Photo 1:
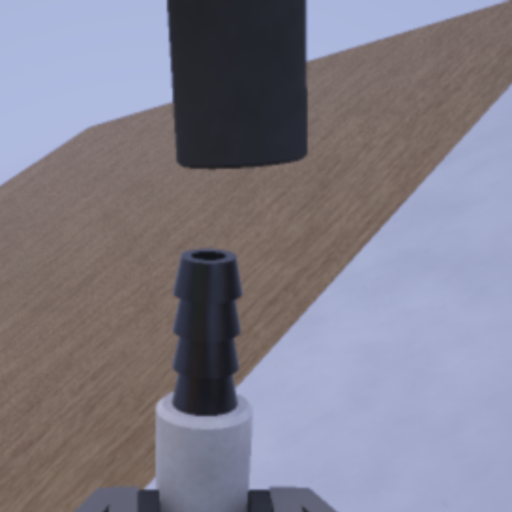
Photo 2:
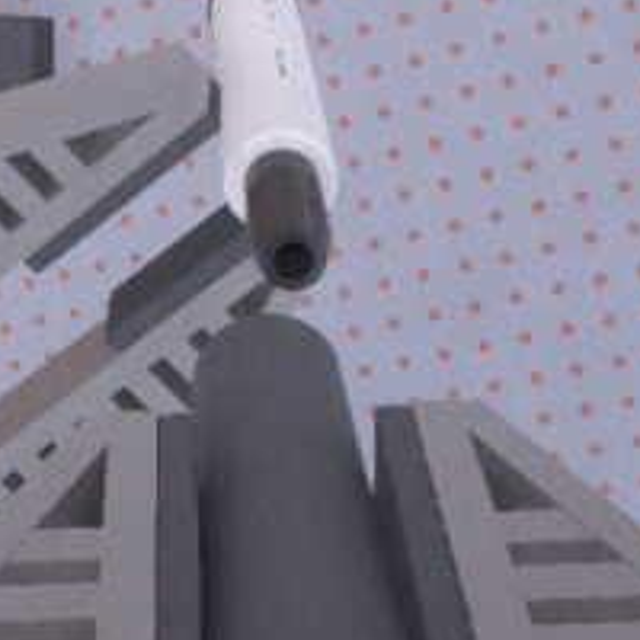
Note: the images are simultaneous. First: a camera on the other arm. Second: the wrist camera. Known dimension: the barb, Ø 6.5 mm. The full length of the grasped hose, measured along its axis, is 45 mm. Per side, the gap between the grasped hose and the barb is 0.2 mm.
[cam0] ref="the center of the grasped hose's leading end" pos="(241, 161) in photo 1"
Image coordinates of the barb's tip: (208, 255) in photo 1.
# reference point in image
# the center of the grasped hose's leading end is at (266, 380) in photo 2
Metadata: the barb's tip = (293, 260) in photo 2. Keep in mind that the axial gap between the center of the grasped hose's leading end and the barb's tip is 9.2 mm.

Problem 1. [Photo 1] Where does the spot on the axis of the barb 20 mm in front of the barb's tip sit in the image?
(215, 13)
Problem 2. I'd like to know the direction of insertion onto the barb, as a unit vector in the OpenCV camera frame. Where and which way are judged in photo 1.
[-0.01, 0.89, 0.45]
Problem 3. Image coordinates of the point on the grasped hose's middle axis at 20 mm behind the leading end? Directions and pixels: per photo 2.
(286, 518)
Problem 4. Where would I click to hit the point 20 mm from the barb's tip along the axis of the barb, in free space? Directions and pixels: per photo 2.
(316, 396)
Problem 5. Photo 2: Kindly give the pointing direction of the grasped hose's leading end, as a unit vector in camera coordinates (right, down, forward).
[-0.03, -0.38, 0.93]
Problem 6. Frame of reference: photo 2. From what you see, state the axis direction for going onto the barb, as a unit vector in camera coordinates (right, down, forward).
[-0.03, -0.47, 0.88]
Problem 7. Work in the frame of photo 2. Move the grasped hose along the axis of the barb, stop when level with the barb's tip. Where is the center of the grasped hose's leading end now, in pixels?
(260, 320)
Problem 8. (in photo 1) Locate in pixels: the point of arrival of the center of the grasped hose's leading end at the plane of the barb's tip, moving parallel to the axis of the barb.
(237, 271)
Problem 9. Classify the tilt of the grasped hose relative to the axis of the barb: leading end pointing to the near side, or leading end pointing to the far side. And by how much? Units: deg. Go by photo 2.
6 deg to the far side
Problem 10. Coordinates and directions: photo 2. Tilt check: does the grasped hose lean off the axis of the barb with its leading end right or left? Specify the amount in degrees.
1 deg left
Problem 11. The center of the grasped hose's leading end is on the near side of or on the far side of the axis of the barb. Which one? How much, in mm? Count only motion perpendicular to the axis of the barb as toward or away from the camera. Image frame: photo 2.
4.6 mm to the far side
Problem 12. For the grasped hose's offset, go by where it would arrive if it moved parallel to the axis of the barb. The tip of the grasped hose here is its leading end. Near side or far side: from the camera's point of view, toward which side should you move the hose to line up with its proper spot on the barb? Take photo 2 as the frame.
Near side
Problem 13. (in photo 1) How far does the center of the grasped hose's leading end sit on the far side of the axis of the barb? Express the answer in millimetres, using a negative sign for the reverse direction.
-5.0
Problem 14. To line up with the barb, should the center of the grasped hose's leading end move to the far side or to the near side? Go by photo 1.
far side
